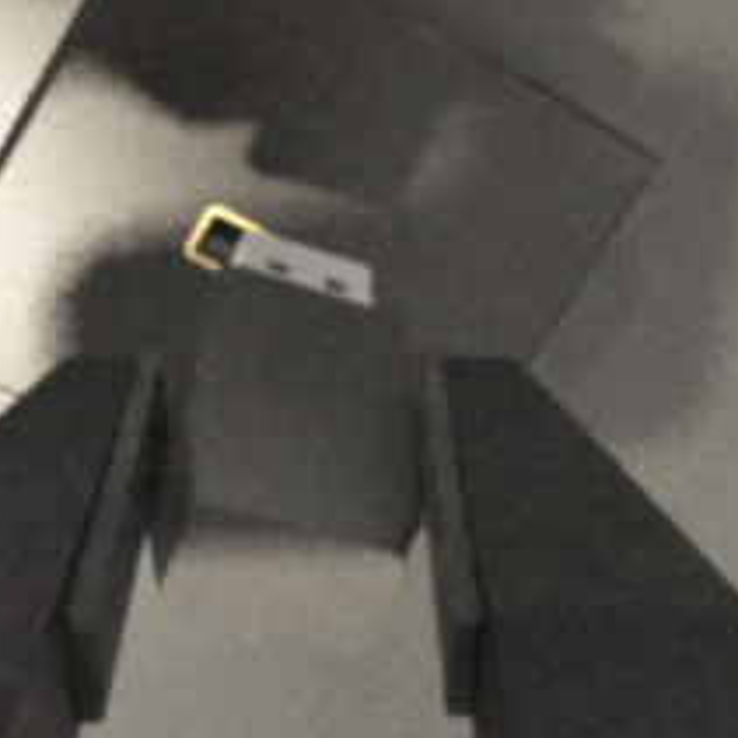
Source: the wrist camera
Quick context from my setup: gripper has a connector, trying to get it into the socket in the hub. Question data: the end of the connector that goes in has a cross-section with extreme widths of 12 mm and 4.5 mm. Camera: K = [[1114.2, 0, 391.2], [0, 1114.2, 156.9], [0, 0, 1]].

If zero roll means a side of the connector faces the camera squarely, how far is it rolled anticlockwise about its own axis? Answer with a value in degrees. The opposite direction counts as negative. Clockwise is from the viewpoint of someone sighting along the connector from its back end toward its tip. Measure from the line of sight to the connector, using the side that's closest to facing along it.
-17
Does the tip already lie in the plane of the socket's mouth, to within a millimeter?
No
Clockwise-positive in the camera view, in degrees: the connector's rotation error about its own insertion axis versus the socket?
-11°
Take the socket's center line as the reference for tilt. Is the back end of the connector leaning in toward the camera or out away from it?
away
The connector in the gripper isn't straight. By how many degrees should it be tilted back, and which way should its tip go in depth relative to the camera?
4°, tip away from the camera
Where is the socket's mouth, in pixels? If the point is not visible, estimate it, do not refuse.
(254, 257)
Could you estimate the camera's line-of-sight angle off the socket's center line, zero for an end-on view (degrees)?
21°
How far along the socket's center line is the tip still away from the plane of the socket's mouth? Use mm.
14.3 mm
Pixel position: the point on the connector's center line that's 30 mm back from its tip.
(287, 482)
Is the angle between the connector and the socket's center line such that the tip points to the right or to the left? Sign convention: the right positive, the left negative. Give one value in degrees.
11
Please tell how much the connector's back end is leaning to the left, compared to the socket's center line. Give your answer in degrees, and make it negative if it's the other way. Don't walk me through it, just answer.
11
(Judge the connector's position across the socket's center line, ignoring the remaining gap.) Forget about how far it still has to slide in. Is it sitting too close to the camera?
Yes
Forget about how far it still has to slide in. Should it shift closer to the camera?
No
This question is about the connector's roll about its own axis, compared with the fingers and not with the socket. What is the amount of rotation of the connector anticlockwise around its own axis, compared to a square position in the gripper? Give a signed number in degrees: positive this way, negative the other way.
-20
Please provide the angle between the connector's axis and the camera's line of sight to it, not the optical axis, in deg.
28°
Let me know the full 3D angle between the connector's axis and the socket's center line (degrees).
12°
